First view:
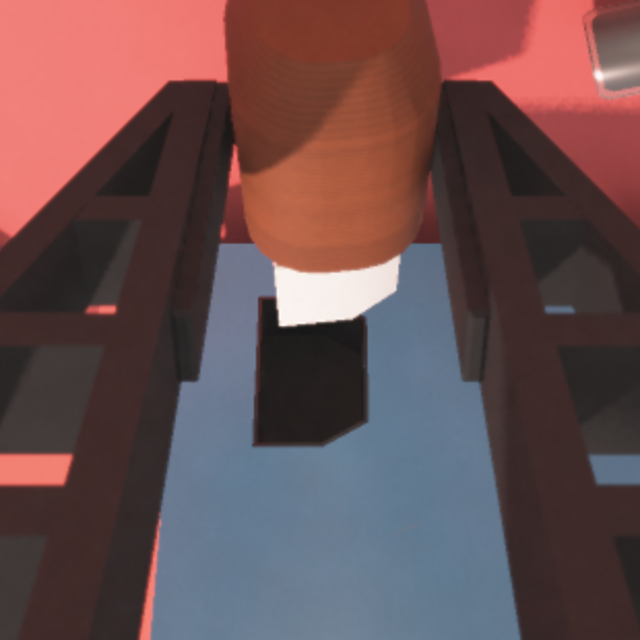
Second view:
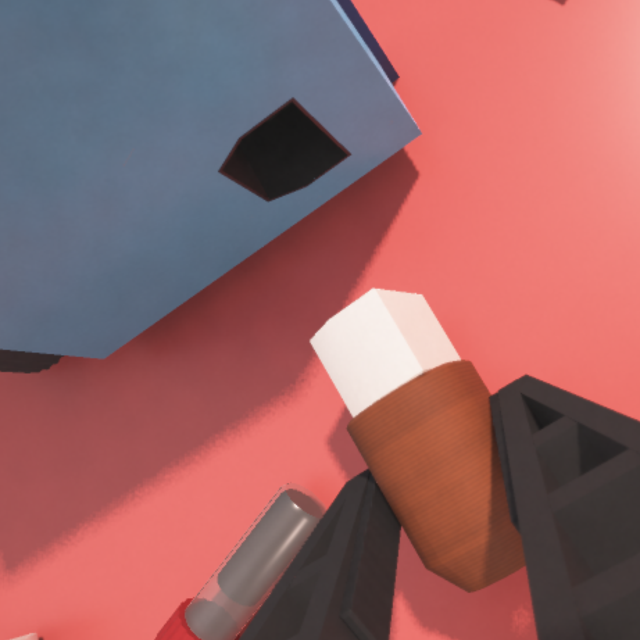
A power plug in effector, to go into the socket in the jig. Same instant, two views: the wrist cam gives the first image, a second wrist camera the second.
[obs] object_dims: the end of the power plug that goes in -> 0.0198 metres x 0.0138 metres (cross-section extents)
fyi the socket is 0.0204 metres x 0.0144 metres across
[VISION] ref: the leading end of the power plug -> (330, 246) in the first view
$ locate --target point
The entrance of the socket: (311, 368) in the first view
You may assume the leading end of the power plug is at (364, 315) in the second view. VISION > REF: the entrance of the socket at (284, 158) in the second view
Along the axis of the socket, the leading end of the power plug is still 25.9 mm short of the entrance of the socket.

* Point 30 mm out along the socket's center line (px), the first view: (307, 275)
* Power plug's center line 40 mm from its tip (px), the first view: (330, 17)
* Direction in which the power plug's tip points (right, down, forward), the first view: [0.00, 0.60, 0.80]
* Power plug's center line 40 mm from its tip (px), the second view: (499, 545)
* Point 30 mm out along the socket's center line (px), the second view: (378, 324)
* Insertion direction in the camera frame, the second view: [-0.49, -0.85, 0.18]
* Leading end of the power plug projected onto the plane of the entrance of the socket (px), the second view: (288, 180)
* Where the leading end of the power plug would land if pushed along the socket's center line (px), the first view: (330, 328)
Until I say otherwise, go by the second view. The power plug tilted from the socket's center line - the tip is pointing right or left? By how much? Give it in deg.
Left, 1°
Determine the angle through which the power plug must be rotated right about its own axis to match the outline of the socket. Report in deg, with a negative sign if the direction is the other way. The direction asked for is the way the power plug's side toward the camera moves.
+7
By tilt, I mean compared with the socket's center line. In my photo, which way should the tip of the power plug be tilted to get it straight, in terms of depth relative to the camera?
Away from the camera
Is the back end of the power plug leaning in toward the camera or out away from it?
away
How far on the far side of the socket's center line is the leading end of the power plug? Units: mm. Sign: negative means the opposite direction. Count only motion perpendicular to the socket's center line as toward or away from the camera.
+6.2
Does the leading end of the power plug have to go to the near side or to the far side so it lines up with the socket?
Near side
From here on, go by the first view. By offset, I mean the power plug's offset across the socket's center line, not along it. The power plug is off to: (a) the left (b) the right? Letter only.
b
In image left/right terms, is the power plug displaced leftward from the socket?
No
